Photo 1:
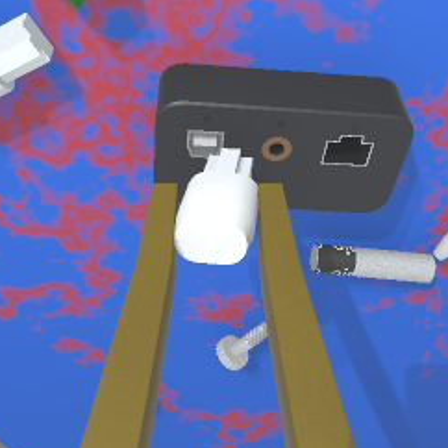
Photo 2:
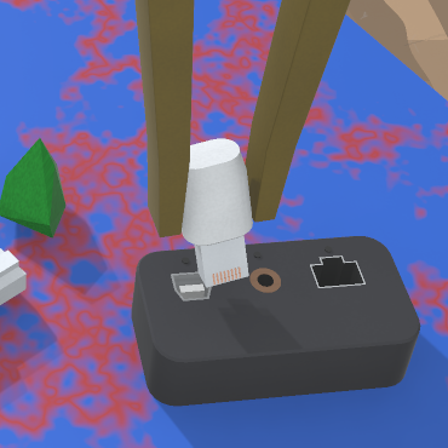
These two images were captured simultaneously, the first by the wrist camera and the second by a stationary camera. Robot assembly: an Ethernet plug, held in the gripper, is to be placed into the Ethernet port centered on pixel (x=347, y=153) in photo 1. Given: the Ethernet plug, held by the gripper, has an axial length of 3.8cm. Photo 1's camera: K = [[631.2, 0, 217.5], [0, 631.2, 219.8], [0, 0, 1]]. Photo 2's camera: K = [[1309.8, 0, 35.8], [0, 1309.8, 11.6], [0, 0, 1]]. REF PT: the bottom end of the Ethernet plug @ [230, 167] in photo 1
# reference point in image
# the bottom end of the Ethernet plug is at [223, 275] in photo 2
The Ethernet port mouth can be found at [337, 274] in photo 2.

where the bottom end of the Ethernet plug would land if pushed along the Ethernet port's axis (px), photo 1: [230, 152]
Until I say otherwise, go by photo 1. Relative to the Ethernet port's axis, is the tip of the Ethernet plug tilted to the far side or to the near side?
far side
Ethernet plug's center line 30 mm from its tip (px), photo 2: [211, 180]
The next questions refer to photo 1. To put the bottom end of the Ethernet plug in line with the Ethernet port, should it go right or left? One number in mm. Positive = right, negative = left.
+31.9
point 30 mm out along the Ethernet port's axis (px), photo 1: [366, 230]
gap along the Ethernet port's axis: 6.3 mm
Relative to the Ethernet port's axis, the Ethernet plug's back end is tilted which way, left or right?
left
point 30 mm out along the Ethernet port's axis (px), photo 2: [358, 197]
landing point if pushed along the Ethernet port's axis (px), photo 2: [220, 290]
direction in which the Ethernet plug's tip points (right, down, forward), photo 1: [0.13, -0.51, 0.85]
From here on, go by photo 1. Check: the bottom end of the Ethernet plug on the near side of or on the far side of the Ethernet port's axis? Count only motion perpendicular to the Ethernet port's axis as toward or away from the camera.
near side
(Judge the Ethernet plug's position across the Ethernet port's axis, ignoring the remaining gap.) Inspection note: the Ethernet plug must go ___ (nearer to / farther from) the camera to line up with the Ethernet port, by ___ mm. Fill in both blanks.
Farther from, 7.1 mm
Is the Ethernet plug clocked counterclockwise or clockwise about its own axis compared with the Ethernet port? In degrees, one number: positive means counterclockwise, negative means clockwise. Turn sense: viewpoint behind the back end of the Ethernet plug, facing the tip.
+5.3
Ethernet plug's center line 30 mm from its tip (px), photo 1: [215, 224]
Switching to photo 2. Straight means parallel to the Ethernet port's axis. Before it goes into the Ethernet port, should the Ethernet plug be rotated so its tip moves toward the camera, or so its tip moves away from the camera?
It should be rotated so its tip moves away from the camera.
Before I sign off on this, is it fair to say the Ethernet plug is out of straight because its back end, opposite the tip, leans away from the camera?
Yes
